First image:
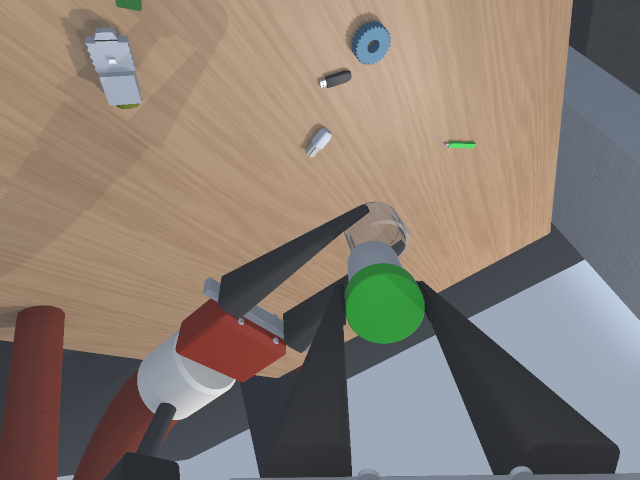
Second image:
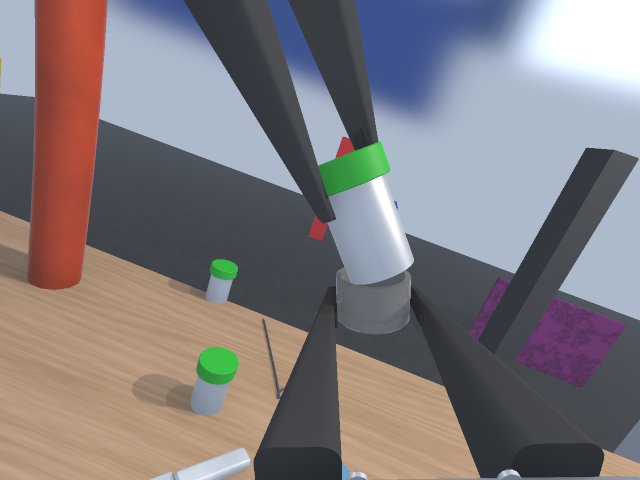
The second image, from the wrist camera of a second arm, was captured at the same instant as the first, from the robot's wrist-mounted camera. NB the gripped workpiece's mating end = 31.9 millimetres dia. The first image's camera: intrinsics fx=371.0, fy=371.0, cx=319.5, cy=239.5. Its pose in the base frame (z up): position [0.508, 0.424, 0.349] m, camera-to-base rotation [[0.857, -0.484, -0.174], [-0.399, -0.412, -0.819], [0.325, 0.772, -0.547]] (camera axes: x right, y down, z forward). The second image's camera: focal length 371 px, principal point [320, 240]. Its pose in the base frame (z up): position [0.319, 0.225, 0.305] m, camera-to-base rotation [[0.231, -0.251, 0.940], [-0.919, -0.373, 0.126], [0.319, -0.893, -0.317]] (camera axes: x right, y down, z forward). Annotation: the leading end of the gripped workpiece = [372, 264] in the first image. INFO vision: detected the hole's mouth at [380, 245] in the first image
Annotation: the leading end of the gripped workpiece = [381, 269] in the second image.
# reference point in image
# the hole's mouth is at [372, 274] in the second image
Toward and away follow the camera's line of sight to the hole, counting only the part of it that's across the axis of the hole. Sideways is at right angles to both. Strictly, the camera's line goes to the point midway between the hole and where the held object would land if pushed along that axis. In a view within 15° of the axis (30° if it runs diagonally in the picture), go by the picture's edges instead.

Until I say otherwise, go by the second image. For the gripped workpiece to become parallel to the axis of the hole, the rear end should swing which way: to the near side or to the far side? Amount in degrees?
1 degree to the near side
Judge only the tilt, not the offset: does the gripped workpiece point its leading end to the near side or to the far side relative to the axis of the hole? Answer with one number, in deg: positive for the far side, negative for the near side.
-1
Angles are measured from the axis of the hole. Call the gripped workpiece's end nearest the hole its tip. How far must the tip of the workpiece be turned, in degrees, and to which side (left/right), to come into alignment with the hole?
20 degrees, left
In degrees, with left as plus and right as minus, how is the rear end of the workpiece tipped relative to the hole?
+20°
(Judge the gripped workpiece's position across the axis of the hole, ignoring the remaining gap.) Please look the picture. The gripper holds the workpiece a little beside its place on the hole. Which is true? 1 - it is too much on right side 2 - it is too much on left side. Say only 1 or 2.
1
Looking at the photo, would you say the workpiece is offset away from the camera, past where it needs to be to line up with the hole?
No
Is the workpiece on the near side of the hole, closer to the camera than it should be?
Yes
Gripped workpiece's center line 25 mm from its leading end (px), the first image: [377, 282]
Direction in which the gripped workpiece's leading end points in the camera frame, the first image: [0.03, -0.33, 0.94]
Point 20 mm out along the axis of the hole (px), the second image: [373, 236]
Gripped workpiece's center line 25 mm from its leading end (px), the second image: [363, 220]
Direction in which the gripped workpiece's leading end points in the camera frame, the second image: [0.36, 0.92, 0.18]
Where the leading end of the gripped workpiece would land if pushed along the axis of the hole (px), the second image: [380, 282]
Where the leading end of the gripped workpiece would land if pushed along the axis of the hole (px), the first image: [369, 258]
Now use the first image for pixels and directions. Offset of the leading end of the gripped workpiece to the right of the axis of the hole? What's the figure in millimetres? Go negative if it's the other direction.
-9.6
